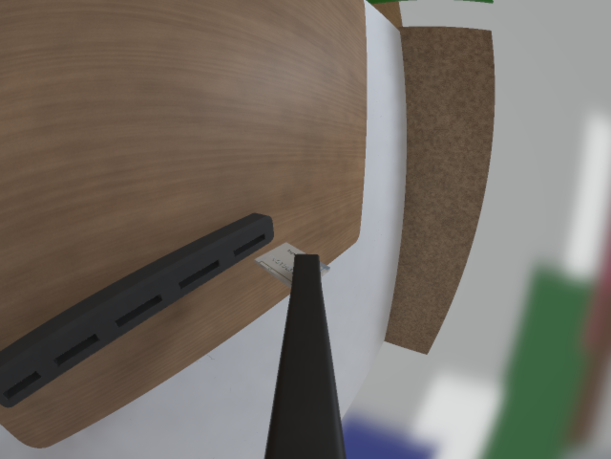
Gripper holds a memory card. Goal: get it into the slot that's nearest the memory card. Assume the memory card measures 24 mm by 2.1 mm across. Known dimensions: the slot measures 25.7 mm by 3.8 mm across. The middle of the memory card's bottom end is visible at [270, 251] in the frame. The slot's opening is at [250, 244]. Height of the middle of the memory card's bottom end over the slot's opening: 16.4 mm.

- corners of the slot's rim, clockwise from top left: [233, 251], [264, 233], [265, 239], [235, 257]
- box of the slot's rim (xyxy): [233, 233, 265, 257]
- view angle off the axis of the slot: 47°
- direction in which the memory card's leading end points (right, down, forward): [-0.76, -0.39, 0.52]
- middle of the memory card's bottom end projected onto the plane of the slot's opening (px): [250, 244]
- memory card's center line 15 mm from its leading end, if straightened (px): [292, 258]
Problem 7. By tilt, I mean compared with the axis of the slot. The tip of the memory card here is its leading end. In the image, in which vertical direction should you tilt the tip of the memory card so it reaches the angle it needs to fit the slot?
Down
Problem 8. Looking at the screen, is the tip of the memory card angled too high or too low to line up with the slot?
Too high
